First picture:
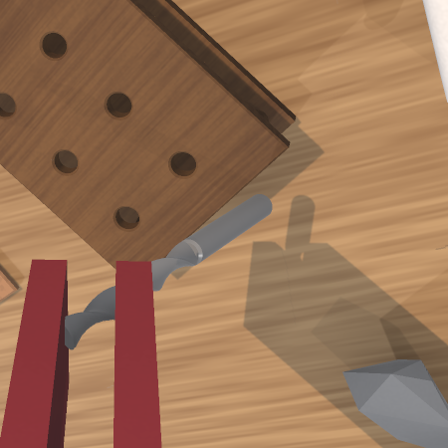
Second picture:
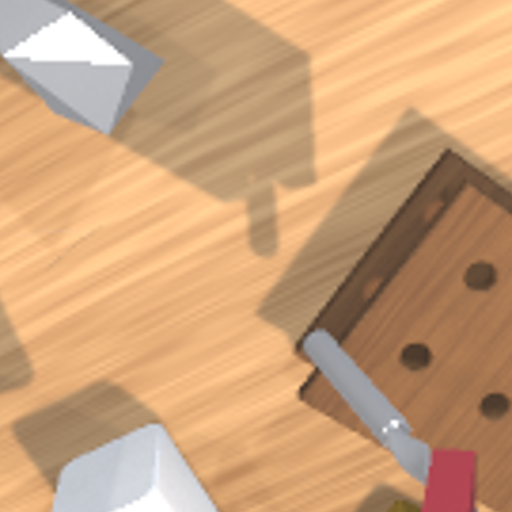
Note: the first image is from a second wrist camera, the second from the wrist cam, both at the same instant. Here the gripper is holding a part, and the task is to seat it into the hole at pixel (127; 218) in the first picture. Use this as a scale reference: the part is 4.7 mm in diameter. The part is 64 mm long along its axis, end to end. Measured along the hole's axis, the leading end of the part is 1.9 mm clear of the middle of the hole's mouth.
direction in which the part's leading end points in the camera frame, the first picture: [0.60, -0.28, 0.75]
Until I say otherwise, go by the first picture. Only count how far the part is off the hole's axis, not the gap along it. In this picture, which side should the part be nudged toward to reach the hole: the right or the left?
It should be nudged toward the left.
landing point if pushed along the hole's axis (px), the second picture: (315, 336)
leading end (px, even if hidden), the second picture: (316, 342)
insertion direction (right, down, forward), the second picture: [-0.18, -0.48, 0.86]
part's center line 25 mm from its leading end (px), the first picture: (199, 246)
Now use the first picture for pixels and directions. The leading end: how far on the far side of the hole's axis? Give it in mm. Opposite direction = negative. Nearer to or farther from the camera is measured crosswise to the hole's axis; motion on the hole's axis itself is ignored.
-15.5
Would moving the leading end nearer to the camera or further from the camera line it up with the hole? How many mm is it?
15.5 mm further
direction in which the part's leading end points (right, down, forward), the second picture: [-0.49, -0.47, 0.73]
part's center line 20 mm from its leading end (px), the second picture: (369, 404)
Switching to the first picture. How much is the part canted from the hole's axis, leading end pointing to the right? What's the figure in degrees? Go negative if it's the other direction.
19
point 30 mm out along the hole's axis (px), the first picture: (87, 288)
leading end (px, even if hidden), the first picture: (262, 204)
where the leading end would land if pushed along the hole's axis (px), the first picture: (263, 201)
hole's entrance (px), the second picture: (480, 277)
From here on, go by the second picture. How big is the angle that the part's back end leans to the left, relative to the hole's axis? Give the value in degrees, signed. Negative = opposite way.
-18
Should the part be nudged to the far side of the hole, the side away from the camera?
No
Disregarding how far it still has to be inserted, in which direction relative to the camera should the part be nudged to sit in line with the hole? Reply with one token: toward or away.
toward
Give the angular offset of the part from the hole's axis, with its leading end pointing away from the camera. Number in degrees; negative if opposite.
-8
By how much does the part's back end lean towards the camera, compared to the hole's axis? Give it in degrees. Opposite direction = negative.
-8
